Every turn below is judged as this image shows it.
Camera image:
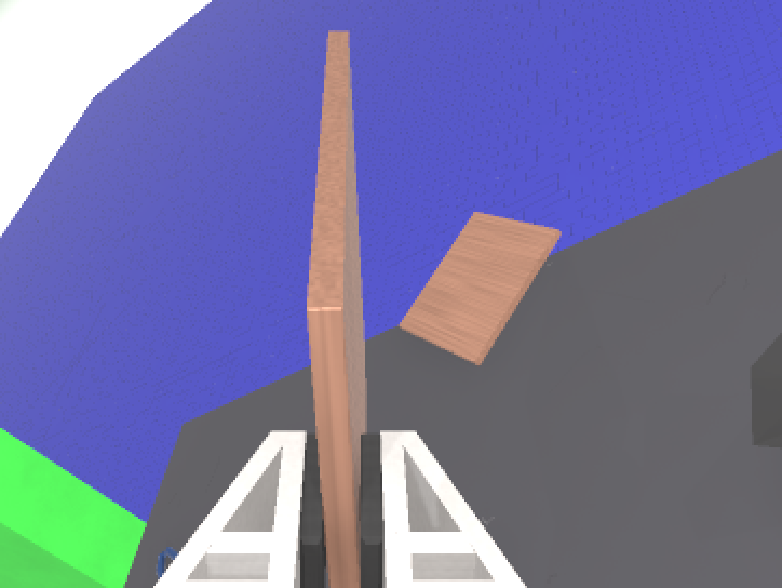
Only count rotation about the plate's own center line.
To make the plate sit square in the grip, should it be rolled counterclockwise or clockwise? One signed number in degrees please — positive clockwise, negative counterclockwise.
3
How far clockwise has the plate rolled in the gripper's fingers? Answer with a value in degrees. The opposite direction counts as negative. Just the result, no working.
-3
